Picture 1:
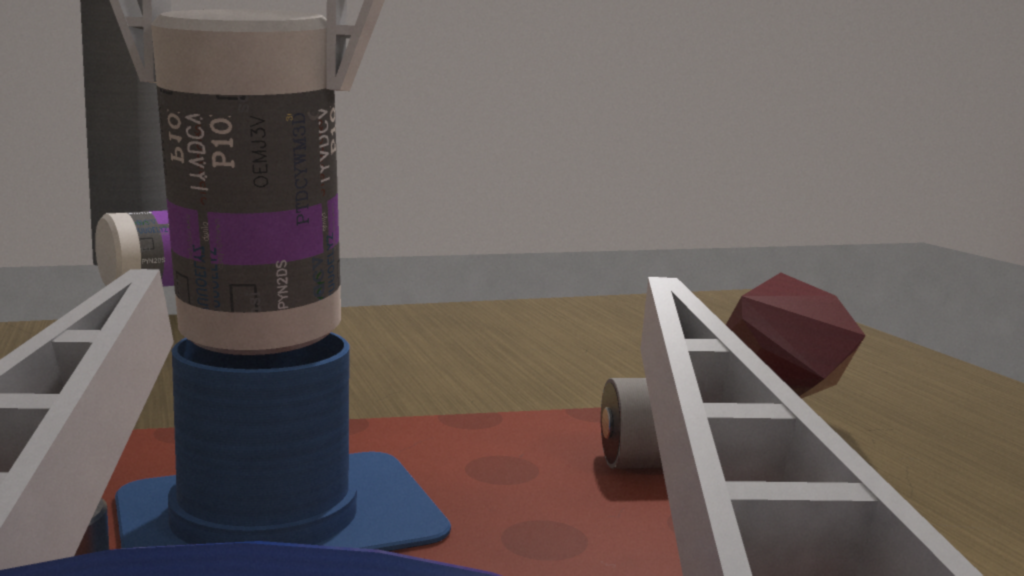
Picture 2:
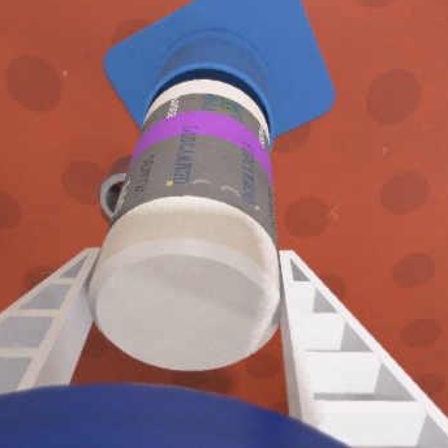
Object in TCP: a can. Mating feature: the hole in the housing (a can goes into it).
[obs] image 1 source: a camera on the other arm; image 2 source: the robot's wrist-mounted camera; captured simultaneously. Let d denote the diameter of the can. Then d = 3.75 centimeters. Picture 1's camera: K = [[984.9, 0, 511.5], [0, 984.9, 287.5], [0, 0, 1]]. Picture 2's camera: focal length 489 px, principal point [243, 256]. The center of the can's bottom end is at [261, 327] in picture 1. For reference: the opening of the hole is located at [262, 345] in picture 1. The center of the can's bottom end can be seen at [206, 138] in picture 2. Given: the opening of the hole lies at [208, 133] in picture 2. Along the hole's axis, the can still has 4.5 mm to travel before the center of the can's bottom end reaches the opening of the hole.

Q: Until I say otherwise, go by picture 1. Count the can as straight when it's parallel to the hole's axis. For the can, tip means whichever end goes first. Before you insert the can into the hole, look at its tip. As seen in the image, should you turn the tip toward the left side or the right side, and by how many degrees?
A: The left side, 2 degrees

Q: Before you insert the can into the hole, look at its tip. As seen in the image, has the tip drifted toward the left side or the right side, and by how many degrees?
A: The right side, 2 degrees

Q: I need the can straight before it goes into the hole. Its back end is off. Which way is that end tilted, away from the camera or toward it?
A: Toward the camera.

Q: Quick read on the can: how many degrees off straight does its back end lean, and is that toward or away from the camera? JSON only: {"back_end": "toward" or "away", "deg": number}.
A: {"back_end": "toward", "deg": 7}
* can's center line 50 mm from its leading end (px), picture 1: [249, 116]
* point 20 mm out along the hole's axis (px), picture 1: [261, 263]
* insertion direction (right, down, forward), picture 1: [-0.04, 0.98, 0.21]
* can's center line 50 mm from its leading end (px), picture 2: [193, 246]
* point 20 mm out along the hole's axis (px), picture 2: [204, 159]
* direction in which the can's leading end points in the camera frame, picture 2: [0.00, -0.67, 0.75]
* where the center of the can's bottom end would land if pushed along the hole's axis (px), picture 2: [207, 132]
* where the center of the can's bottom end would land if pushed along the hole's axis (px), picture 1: [261, 345]

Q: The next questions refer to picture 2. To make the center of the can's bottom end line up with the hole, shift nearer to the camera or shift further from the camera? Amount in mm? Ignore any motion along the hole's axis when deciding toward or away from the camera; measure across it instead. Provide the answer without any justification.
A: further, 0.1 mm
